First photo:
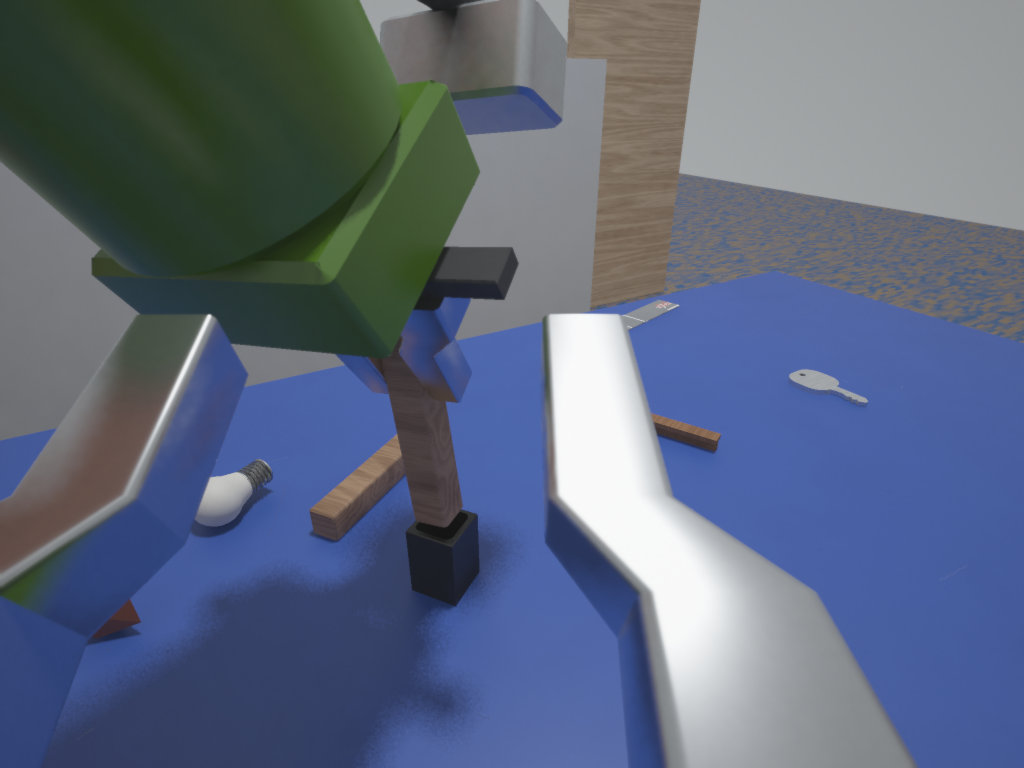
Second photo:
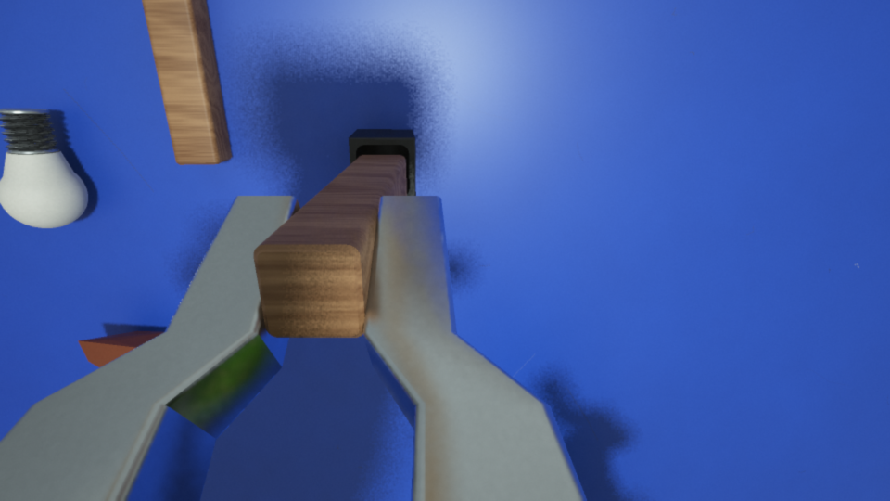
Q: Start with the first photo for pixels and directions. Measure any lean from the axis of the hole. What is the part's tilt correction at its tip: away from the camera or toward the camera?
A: The tip needs 2° away from the camera.
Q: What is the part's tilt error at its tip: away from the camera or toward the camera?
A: The tip is off by 2° toward the camera.
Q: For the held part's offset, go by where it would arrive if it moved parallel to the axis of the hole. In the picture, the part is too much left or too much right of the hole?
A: Too much left
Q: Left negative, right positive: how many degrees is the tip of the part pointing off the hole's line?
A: 5°
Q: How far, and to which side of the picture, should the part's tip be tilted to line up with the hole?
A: 5° to the left
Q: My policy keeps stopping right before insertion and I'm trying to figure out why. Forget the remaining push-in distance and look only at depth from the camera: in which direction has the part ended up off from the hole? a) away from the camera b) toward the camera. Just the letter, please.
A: b
